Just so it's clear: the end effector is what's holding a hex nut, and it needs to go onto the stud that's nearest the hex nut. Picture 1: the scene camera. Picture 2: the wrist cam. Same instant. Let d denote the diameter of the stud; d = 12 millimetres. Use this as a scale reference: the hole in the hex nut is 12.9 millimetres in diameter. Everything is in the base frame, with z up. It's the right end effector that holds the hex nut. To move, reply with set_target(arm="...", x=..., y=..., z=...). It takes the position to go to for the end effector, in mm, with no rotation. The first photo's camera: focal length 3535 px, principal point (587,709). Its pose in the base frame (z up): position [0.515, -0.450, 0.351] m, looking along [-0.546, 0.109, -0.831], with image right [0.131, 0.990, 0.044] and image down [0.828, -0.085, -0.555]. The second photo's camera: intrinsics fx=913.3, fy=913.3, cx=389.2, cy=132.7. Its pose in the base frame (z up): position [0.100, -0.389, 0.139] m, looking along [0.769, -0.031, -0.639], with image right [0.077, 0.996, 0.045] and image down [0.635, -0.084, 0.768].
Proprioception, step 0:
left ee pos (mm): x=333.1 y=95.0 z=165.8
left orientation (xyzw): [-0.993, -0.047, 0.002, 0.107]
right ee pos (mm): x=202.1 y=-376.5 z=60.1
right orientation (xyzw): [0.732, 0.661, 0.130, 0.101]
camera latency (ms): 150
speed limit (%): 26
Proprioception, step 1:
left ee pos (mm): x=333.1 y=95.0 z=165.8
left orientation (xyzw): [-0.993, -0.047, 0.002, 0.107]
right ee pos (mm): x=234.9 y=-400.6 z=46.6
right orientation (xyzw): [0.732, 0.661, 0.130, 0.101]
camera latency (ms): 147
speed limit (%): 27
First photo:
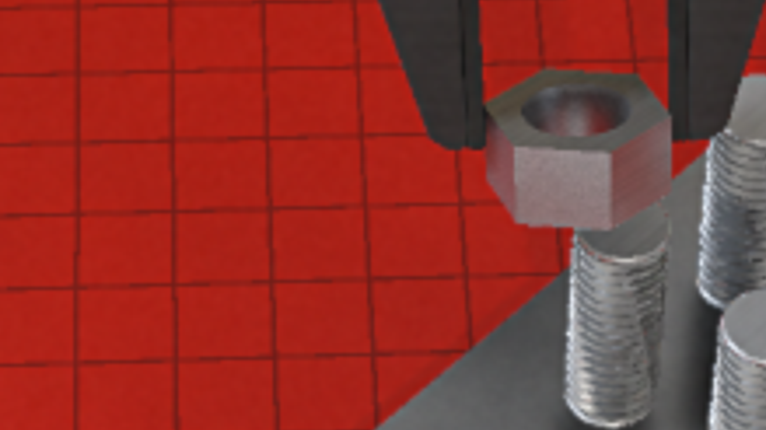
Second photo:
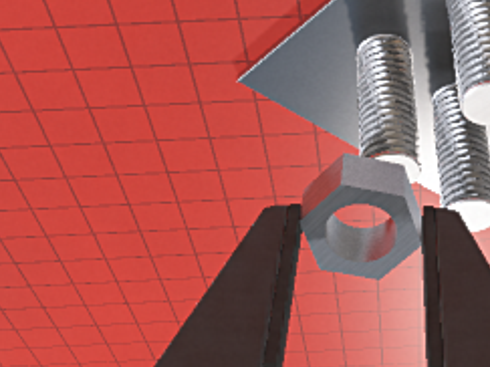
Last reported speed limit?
27%
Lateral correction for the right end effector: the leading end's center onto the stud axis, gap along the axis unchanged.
set_target(arm="right", x=235.5, y=-395.1, z=46.6)
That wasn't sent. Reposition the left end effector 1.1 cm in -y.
set_target(arm="left", x=333.1, y=84.0, z=165.8)
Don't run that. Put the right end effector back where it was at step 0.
set_target(arm="right", x=202.1, y=-376.5, z=60.1)
